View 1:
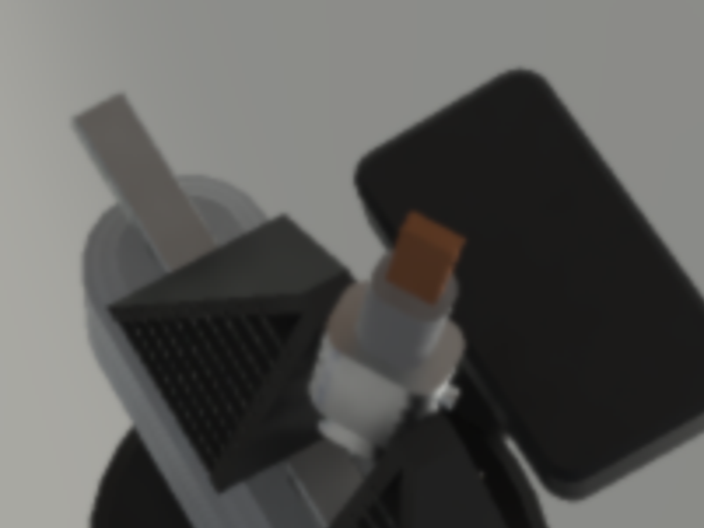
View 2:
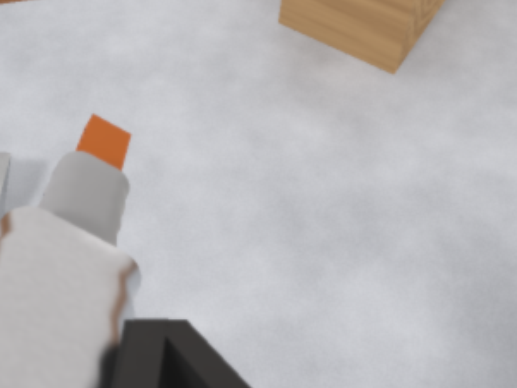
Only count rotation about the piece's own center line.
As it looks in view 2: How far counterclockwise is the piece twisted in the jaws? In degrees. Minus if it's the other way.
-30
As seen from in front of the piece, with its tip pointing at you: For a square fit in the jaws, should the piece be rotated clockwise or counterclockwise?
clockwise
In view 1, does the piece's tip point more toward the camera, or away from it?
toward
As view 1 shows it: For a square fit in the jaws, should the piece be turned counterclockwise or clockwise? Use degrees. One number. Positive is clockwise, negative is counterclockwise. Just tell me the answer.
30
